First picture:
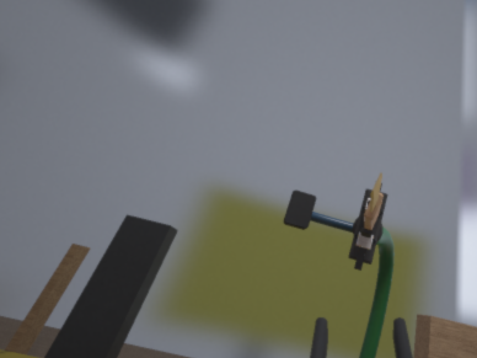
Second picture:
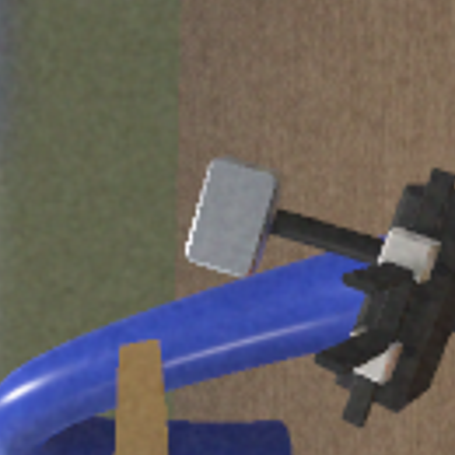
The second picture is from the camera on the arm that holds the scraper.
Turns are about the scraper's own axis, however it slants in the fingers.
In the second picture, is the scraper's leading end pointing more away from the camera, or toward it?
away

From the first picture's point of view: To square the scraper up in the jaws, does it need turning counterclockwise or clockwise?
counterclockwise

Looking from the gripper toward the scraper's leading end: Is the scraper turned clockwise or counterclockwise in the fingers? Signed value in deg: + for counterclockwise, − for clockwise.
11

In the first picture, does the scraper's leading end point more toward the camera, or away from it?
toward
